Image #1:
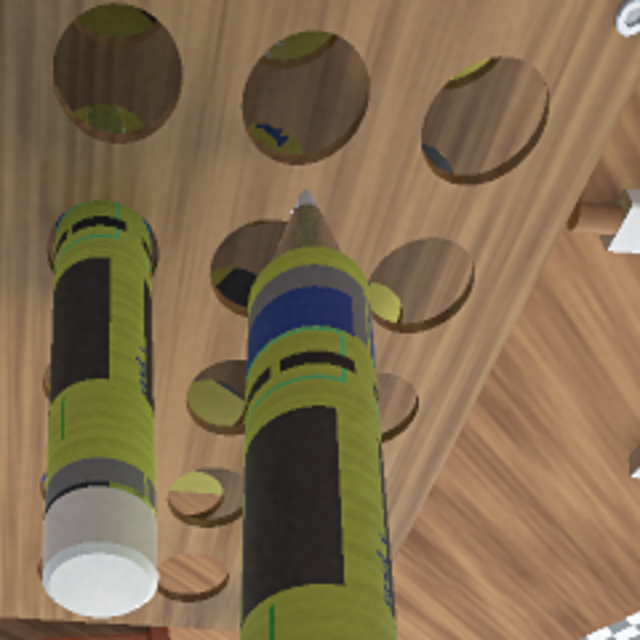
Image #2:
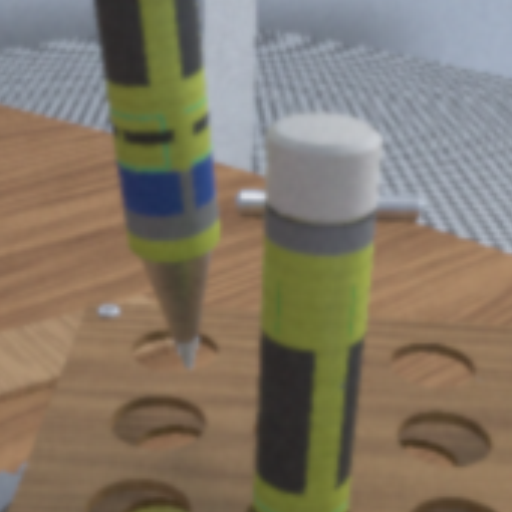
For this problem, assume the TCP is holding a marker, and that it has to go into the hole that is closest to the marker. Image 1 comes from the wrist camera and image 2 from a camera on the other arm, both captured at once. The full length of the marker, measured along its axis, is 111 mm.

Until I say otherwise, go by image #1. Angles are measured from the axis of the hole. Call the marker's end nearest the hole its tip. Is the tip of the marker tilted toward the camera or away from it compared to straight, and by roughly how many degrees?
Away from the camera, 7°
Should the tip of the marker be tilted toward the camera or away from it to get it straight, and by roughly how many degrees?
Toward the camera, 7°
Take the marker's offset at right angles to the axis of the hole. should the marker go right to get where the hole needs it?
yes
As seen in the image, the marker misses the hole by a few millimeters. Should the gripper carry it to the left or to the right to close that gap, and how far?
To the right, 1.7 mm
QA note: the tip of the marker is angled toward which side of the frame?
Right
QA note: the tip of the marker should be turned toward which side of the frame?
Left
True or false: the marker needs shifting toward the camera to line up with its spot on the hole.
True
